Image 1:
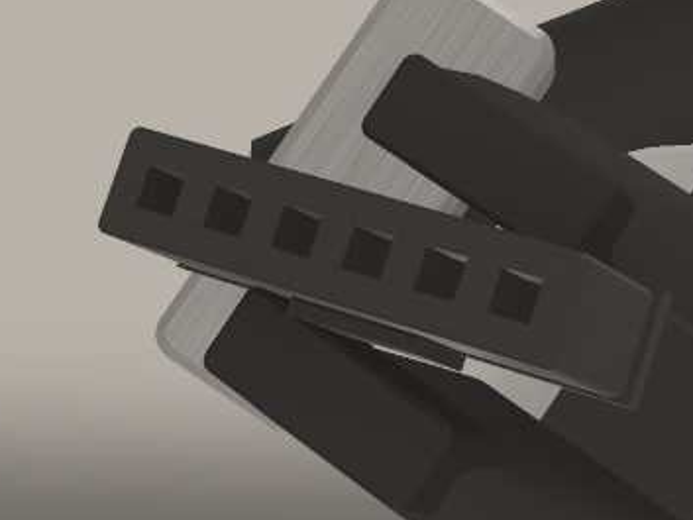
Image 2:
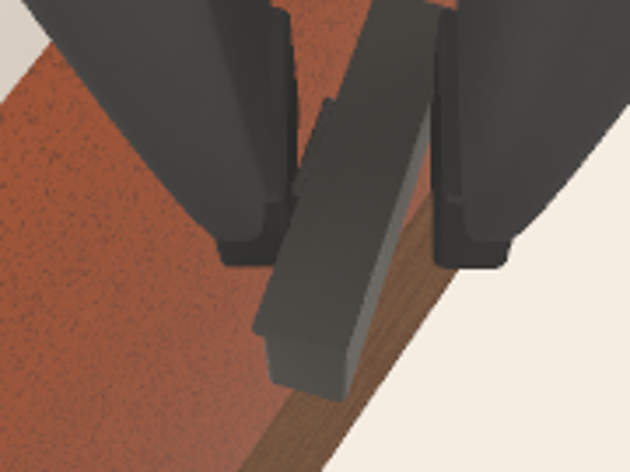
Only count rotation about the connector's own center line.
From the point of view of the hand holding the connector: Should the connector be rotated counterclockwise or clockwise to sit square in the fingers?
Counterclockwise
